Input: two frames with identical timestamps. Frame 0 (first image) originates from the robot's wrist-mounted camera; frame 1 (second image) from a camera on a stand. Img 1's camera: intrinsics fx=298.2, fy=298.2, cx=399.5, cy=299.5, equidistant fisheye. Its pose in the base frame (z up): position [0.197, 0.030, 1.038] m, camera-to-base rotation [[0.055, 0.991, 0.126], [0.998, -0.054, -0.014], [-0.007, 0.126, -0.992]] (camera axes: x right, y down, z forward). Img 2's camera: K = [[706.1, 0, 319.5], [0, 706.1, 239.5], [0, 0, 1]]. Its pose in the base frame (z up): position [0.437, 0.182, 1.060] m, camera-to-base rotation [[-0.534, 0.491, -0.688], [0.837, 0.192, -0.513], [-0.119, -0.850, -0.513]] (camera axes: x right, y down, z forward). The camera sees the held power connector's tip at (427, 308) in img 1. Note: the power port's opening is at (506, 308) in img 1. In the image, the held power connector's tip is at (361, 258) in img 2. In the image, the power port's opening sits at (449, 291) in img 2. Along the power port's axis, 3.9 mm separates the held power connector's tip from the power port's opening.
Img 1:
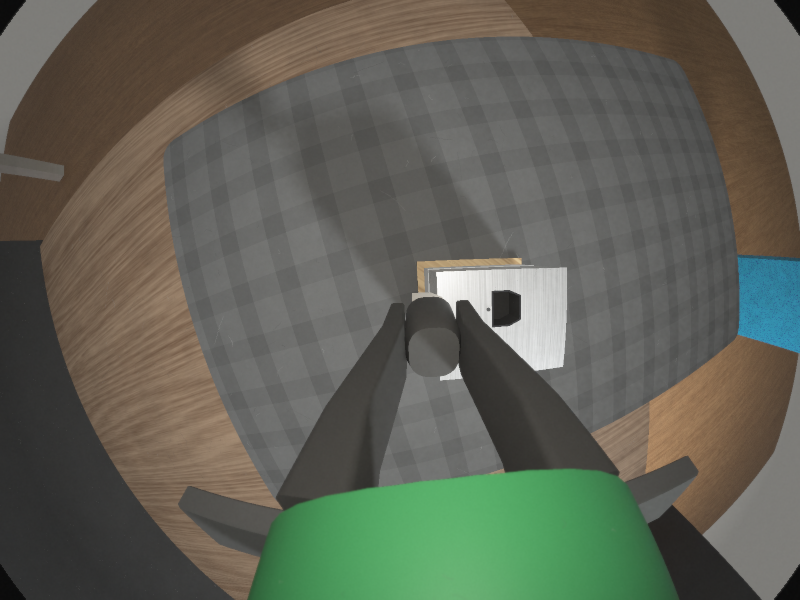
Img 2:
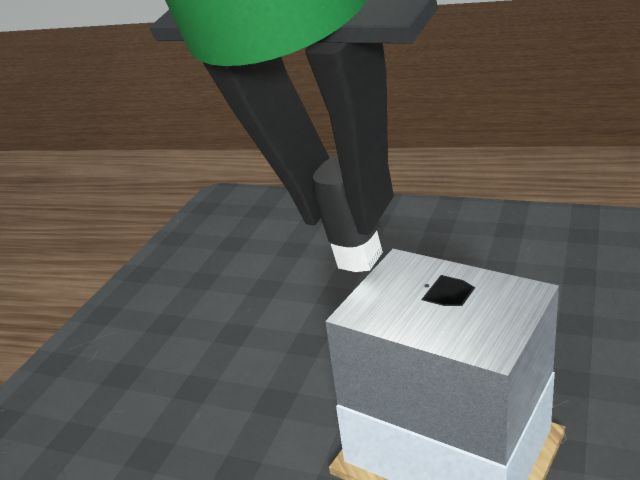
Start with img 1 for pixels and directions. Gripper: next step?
Swing the held power connector's rear end 10 deg up in the image, pivoting on its leading end. Move the held power connector 42 mm right. Then slide it straight in.
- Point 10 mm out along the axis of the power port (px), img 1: (513, 311)
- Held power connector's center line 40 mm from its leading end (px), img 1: (432, 344)
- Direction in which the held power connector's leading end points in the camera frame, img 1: [0.04, -0.30, 0.95]
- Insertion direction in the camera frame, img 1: [0.01, -0.13, 0.99]
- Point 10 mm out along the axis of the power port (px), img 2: (449, 271)
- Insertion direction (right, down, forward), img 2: [0.12, 0.85, 0.51]
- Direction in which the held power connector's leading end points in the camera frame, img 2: [0.24, 0.76, 0.60]
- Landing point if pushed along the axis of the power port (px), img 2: (362, 266)
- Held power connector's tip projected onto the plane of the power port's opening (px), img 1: (427, 307)
